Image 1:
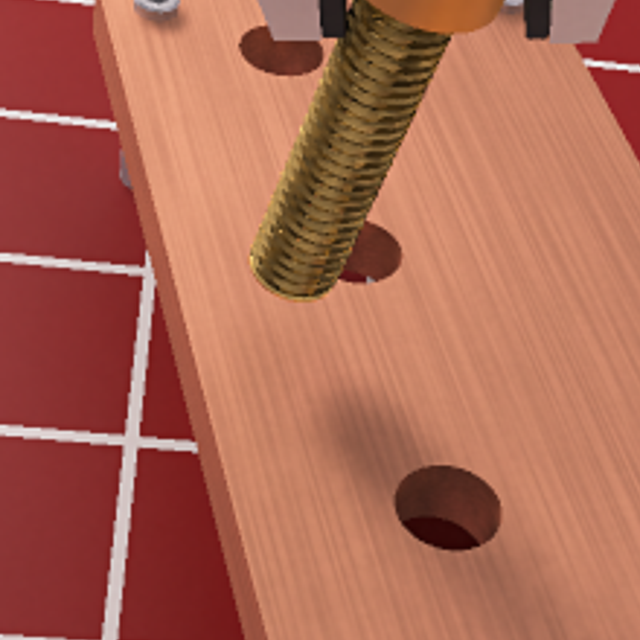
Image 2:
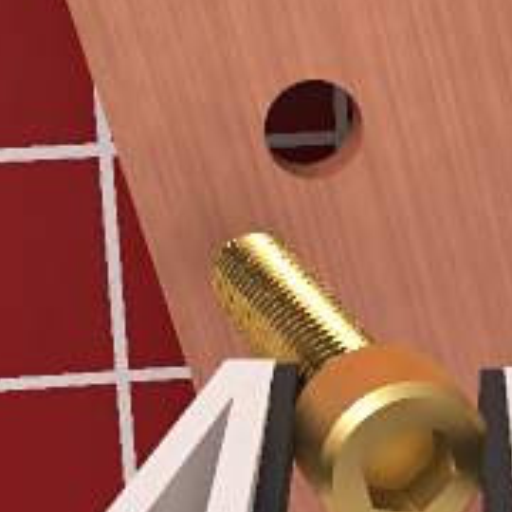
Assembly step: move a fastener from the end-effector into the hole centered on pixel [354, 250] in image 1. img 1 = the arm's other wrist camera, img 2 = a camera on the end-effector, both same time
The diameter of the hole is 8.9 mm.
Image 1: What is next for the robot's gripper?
Swing the fastener's tail end 10.0° left and 3.6° away from the camera, pivoting on its leading end. Move the fastener 5 mm right and 12 mm away from the camera. Then slide it straight in.
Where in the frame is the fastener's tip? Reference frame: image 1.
(292, 269)
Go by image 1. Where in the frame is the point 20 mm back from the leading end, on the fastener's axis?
(365, 102)
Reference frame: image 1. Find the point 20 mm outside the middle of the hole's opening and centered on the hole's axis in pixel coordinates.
(389, 77)
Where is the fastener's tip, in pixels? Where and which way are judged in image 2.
(253, 274)
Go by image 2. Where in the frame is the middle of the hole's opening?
(313, 129)
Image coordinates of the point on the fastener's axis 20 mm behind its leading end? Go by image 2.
(320, 357)
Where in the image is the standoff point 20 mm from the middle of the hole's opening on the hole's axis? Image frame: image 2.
(344, 176)
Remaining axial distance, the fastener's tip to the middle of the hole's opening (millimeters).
7 mm
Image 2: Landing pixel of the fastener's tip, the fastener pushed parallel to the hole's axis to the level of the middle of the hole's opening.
(247, 254)
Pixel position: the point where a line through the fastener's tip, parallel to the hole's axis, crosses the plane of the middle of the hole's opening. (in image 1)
(282, 326)
